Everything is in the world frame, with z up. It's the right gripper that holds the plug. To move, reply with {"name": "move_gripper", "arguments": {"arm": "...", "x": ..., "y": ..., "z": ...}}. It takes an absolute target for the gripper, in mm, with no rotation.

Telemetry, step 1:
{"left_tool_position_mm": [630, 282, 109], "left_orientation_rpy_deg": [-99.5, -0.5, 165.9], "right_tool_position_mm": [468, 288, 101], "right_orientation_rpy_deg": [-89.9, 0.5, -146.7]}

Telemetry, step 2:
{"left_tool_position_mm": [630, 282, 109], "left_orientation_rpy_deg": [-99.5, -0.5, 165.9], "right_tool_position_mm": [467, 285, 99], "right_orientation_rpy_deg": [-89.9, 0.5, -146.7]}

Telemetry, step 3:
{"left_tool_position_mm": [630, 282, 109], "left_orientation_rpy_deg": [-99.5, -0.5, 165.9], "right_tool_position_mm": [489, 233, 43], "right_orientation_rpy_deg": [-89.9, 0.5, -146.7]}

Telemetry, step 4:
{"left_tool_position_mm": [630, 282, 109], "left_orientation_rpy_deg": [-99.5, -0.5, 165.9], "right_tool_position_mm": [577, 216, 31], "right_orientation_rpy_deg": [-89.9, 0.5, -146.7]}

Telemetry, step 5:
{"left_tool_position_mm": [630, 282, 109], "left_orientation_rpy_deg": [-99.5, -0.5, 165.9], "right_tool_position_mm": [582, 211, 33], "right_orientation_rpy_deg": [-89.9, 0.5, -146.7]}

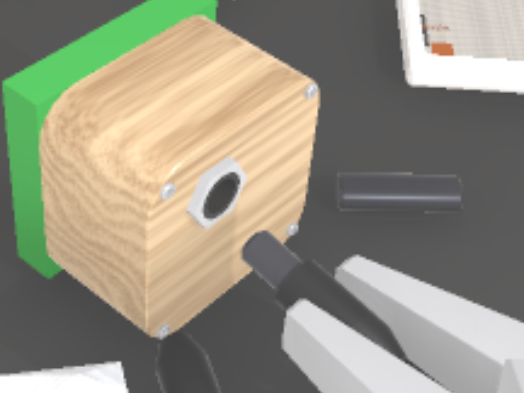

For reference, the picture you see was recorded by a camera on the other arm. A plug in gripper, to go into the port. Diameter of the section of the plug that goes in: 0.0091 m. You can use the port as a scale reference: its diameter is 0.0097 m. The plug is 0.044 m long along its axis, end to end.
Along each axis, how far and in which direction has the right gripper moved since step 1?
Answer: [114, -77, -68]
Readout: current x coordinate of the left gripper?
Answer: 630
